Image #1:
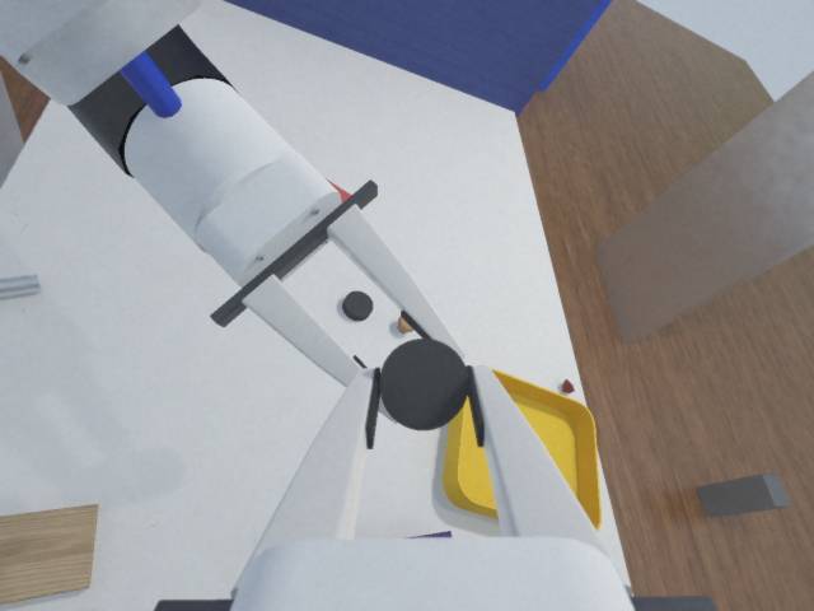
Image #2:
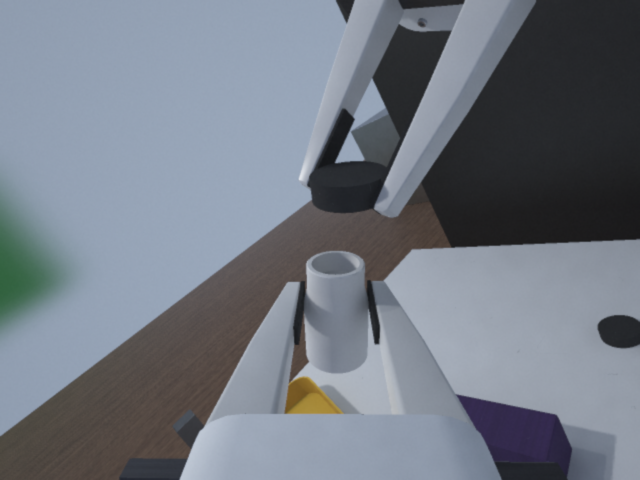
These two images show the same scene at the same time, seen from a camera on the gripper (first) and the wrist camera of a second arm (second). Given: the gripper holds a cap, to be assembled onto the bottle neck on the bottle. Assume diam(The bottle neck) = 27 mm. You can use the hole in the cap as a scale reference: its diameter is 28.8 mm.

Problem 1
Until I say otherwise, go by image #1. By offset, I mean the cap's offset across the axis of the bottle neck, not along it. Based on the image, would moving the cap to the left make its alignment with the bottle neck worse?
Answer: Yes
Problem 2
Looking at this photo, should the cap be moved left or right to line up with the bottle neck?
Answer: It should be moved right.
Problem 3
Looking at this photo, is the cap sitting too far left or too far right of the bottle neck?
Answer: It's sitting too far left.
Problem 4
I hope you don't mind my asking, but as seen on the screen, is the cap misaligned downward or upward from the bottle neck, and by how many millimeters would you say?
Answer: Downward, 7.2 mm
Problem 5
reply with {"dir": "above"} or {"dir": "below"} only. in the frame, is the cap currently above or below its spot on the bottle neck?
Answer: {"dir": "below"}
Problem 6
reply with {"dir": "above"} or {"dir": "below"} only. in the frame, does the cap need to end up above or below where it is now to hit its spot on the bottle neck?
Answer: {"dir": "above"}
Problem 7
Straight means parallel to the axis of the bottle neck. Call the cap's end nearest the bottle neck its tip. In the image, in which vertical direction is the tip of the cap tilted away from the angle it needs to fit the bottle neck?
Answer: Down
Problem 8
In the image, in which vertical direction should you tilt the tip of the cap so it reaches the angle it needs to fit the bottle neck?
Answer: Up
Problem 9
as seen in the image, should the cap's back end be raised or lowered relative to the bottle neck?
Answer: it should be lowered.
